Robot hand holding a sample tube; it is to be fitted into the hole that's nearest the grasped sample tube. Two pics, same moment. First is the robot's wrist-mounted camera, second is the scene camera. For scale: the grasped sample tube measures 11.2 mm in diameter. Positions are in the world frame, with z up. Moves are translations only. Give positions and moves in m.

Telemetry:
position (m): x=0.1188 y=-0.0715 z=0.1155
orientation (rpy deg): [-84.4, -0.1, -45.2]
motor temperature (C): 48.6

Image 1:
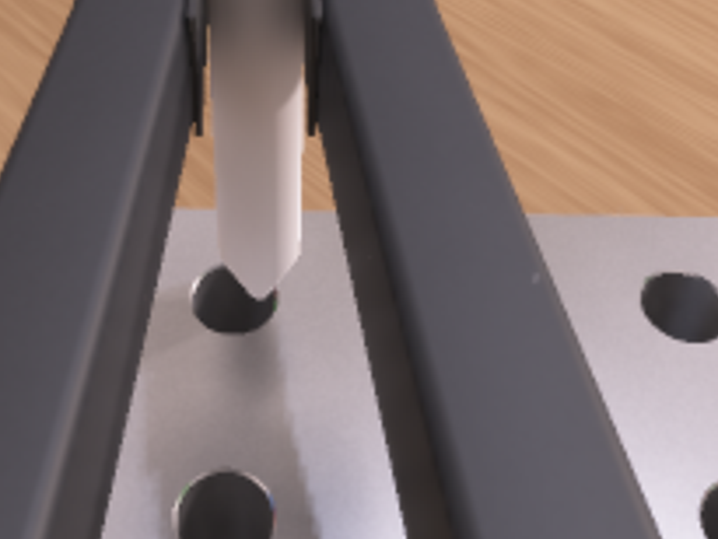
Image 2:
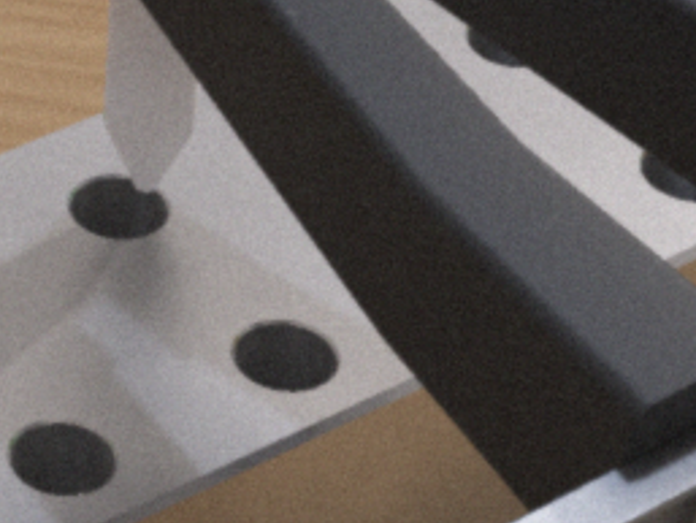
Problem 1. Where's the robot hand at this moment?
x=0.1188 y=-0.0715 z=0.1155
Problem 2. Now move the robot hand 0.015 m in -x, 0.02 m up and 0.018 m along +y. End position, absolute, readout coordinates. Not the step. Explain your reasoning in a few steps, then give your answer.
Now at x=0.1188 y=-0.0715 z=0.1155
Move by x=-0.0150 y=0.0180 z=0.0200
x: 0.1188 - 0.0150 = 0.1038
y: -0.0715 + 0.0180 = -0.0535
z: 0.1155 + 0.0200 = 0.1355
Answer: x=0.1038 y=-0.0535 z=0.1355
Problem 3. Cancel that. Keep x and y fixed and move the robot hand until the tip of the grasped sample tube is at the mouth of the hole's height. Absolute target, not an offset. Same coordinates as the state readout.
x=0.1188 y=-0.0715 z=0.1134
